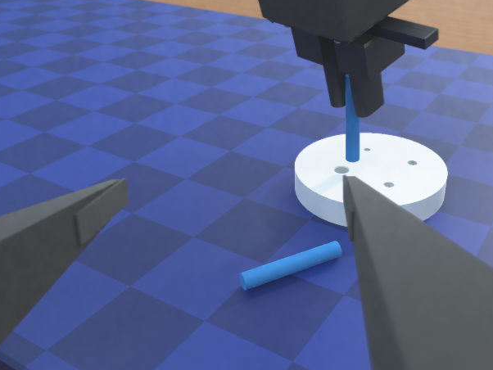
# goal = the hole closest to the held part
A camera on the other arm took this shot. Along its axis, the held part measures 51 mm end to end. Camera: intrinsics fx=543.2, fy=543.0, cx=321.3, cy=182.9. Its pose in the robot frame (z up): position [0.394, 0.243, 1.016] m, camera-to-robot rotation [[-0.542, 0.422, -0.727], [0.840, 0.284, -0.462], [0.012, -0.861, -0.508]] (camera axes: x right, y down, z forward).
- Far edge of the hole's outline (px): (341, 166)
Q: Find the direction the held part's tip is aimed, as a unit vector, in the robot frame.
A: [-0.04, 0.02, -1.00]
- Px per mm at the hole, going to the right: 1.7
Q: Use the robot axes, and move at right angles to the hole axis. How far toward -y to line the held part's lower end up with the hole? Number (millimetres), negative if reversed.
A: 5
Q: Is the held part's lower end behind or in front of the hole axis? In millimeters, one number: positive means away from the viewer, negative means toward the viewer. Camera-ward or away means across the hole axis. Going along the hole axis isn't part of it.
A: 1
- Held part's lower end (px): (352, 158)
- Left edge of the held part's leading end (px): (345, 158)
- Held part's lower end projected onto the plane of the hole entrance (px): (352, 169)
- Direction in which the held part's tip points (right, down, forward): [0.03, 0.85, 0.52]
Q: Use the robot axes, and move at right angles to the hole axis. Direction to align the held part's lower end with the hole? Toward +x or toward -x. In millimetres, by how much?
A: 4 mm +x
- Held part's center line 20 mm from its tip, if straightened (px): (354, 127)
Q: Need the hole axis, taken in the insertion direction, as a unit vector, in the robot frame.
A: [0.00, 0.00, -1.00]
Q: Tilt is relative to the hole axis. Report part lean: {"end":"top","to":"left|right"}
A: {"end":"top","to":"left"}
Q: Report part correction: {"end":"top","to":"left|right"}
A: {"end":"top","to":"right"}
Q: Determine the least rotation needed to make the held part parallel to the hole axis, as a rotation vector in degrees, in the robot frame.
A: [-1, -2, 0]
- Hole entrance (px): (341, 169)
